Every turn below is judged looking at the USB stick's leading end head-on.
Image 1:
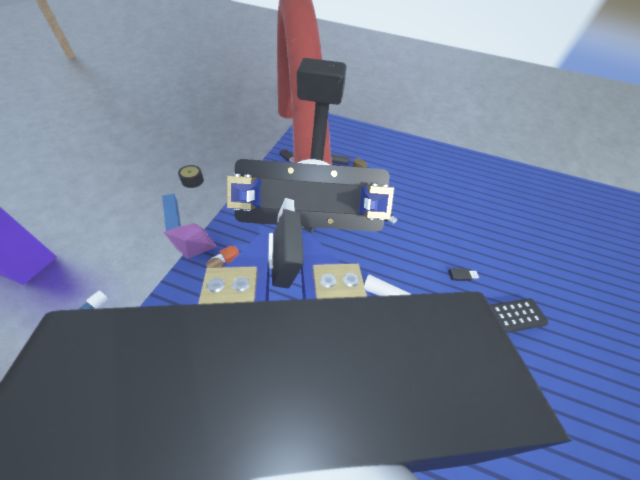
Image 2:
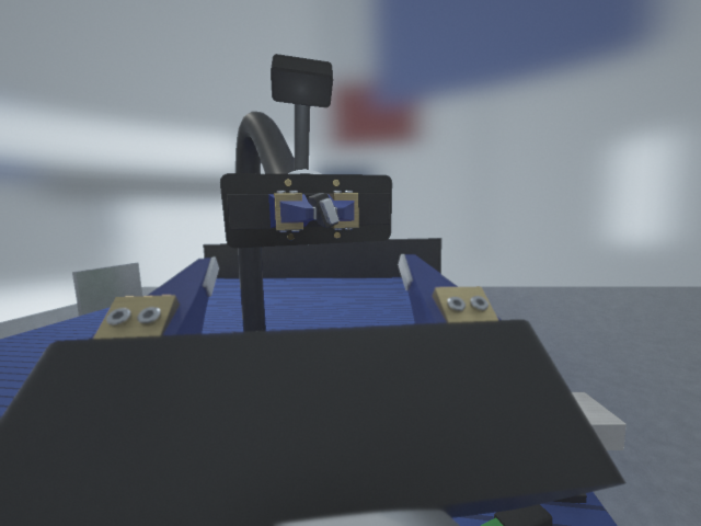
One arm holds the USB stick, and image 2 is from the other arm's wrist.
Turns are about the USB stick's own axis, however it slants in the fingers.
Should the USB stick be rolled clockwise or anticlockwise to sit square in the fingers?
Clockwise

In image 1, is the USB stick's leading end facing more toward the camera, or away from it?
Away

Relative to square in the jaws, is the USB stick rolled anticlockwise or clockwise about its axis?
Anticlockwise
